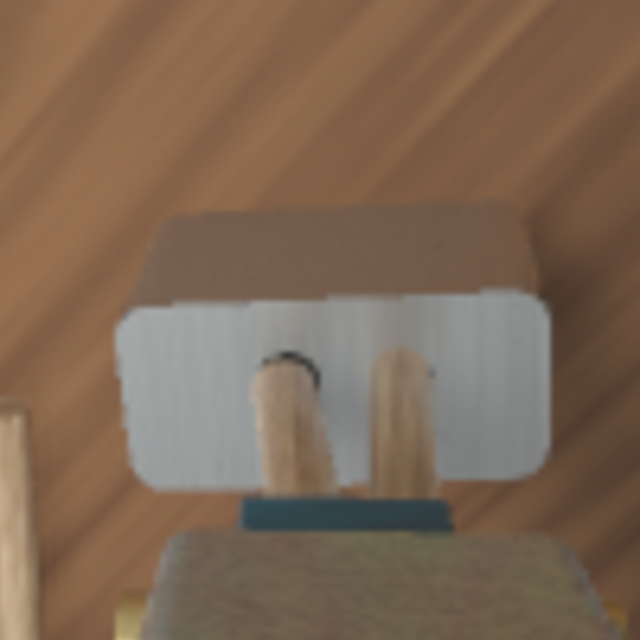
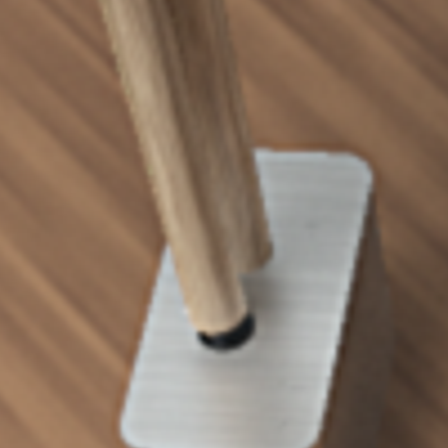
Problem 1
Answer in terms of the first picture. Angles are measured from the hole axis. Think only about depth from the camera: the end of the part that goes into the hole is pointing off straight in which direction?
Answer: Away from the camera

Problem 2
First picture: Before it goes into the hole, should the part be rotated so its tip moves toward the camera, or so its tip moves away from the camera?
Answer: It should be rotated so its tip moves toward the camera.

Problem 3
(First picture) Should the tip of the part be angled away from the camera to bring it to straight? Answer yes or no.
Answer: no

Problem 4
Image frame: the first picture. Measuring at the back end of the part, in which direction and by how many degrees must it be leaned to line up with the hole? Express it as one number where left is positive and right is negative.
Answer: +6°

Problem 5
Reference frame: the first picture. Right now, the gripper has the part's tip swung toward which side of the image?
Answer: Left

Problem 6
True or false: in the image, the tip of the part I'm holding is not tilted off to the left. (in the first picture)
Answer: False
